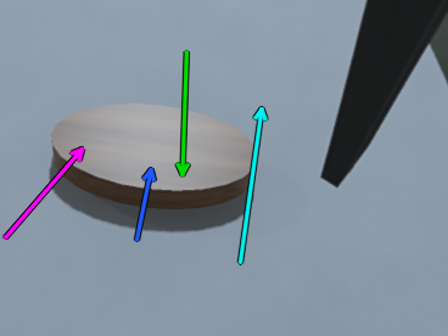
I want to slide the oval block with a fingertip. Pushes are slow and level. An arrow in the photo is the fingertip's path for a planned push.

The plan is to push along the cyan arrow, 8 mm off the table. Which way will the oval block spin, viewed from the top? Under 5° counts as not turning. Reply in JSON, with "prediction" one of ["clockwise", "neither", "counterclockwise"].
{"prediction": "counterclockwise"}

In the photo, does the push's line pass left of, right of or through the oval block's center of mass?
Right of it

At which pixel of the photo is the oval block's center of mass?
(153, 156)

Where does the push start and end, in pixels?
From (240, 262) to (261, 108)
